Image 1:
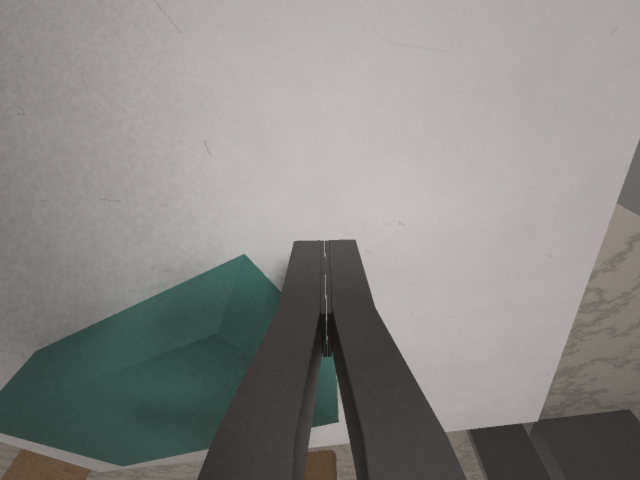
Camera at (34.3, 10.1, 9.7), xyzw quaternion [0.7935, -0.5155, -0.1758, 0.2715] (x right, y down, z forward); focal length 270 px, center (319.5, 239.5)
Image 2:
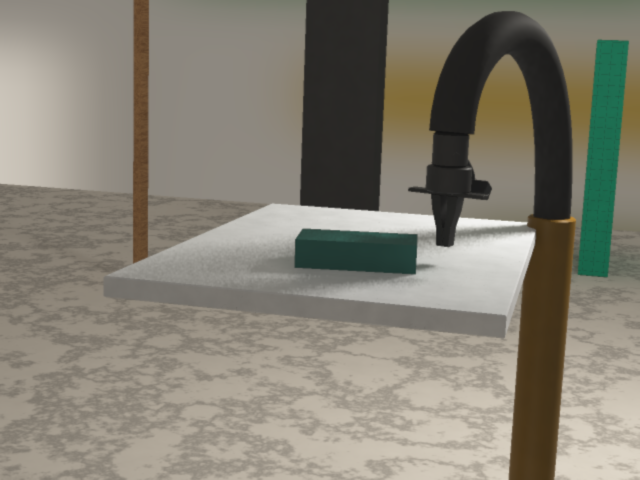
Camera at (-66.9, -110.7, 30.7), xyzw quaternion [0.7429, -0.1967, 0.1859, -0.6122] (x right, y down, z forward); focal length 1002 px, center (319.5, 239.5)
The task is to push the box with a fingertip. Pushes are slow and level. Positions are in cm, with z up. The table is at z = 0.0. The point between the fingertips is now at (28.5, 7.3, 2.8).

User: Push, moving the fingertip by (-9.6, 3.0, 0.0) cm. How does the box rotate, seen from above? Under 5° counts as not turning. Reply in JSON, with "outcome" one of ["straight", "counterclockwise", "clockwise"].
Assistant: {"outcome": "straight"}

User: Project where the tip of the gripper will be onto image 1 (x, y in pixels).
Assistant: (196, 370)

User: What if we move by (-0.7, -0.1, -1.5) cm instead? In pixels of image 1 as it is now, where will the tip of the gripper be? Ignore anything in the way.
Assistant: (321, 249)
